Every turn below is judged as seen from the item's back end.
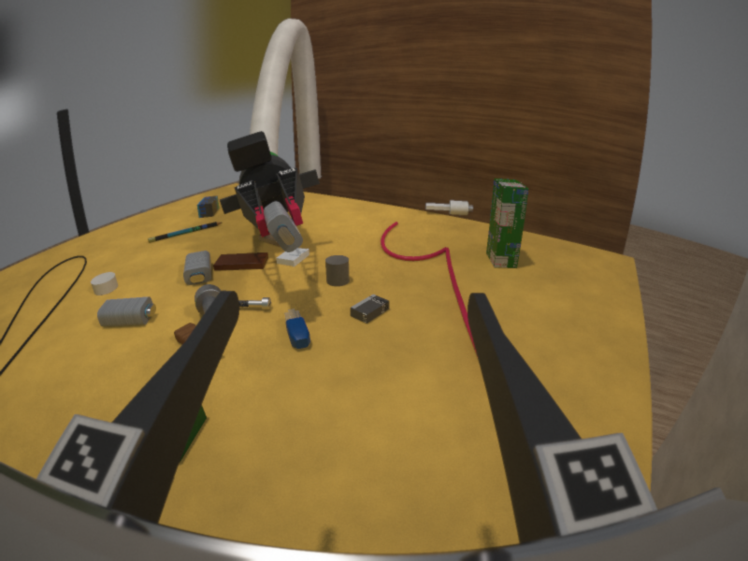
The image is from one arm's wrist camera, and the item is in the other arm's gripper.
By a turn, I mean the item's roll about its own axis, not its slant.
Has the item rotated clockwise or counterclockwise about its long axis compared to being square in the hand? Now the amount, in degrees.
Clockwise, 19 degrees
